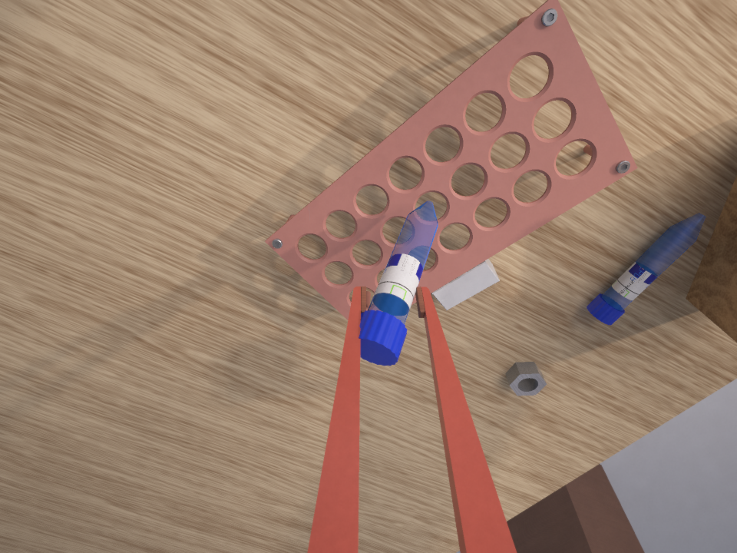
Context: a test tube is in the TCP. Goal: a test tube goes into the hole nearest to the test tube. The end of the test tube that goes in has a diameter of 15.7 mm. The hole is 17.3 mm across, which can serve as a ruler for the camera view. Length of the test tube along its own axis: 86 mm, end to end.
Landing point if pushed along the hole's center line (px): (427, 194)
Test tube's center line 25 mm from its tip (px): (416, 238)

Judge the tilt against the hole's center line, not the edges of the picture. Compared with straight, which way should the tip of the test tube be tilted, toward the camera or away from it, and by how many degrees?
Away from the camera, 16°

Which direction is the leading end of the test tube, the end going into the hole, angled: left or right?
right

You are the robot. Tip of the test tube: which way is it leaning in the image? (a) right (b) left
a
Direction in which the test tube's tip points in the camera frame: [0.34, -0.76, 0.56]
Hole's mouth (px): (431, 208)

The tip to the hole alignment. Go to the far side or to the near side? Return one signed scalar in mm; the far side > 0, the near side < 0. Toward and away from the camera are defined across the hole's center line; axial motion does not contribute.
+8
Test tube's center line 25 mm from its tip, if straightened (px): (433, 223)

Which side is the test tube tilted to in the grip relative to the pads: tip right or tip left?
Right
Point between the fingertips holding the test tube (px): (390, 289)
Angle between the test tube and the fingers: 23 degrees
